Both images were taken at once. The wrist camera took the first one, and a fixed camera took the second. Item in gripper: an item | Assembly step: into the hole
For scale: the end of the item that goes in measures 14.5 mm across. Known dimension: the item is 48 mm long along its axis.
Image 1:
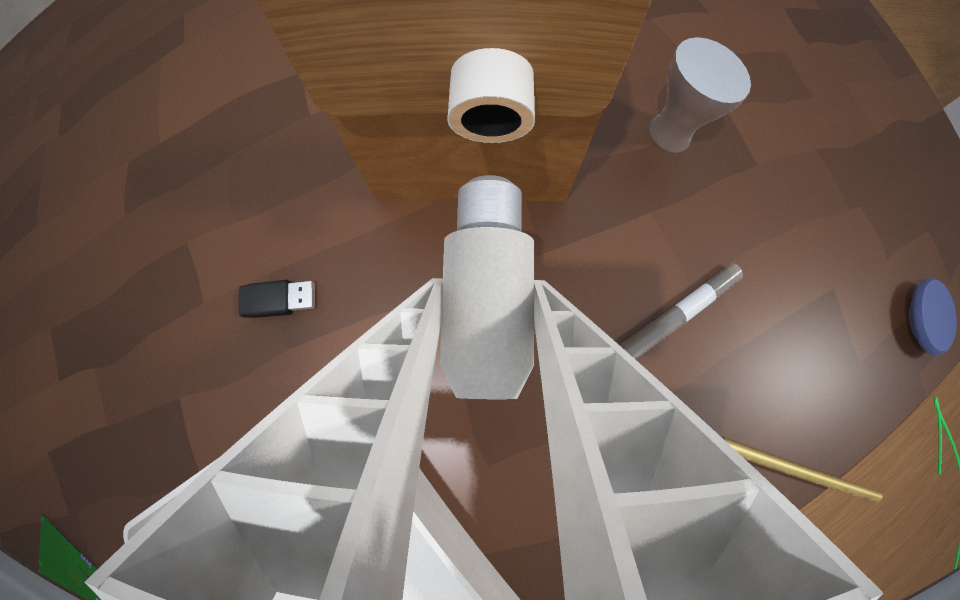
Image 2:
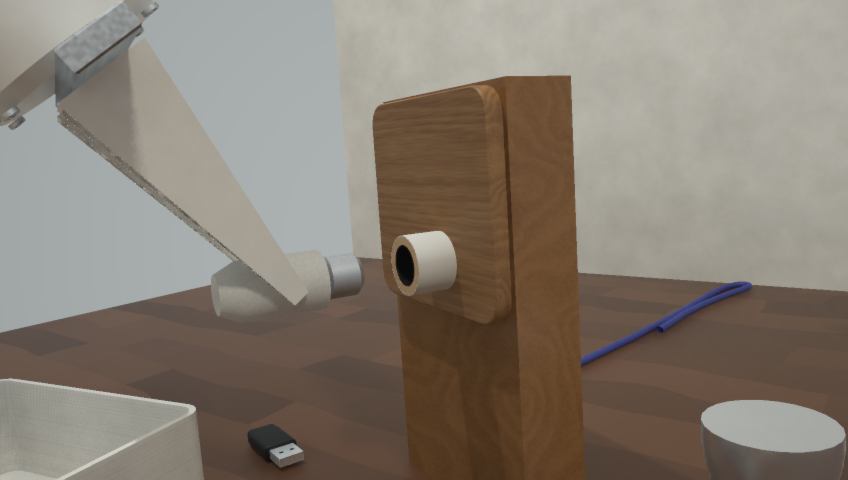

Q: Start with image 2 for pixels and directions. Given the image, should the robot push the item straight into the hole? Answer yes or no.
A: Yes. It's lined up and straight, so slide it straight in.
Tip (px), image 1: [490, 184]
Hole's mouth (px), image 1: [491, 121]
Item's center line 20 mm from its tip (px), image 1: [488, 268]
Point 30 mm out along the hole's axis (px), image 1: [489, 234]
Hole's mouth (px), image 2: [404, 265]
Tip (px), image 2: [358, 272]
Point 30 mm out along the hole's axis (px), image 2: [324, 278]
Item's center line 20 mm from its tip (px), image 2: [302, 281]
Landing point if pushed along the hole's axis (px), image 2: [404, 265]
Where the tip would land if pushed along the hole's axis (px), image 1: [491, 121]
